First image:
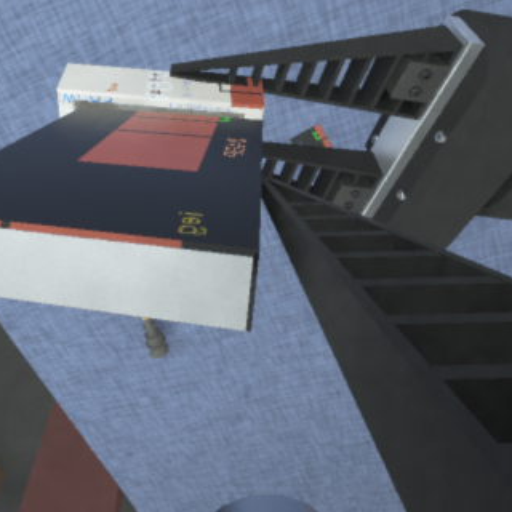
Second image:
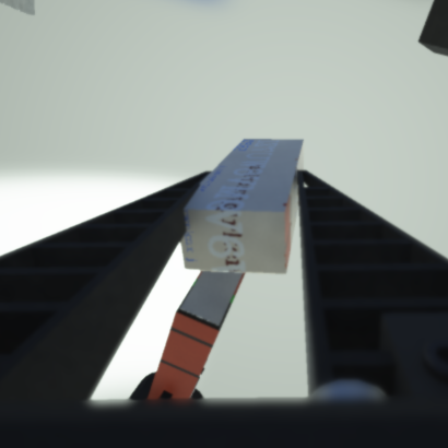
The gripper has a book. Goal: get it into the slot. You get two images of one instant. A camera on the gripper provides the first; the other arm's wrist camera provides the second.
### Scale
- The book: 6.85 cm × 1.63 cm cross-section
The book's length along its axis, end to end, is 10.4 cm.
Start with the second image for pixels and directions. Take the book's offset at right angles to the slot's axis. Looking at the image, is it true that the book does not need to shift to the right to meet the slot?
No

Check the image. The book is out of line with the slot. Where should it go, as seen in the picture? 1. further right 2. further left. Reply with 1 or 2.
1

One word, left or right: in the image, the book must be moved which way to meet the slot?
right

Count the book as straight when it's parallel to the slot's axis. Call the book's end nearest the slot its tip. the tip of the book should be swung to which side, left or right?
left

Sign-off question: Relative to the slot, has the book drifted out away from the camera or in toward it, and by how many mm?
In toward the camera, 2 mm

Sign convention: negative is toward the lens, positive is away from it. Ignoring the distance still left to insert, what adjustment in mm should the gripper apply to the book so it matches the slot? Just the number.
2

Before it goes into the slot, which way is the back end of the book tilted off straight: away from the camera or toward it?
The back end is tilted 15° away from the camera.

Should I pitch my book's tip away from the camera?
Yes.

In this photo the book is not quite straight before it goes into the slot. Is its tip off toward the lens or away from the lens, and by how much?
Toward the lens, 15°
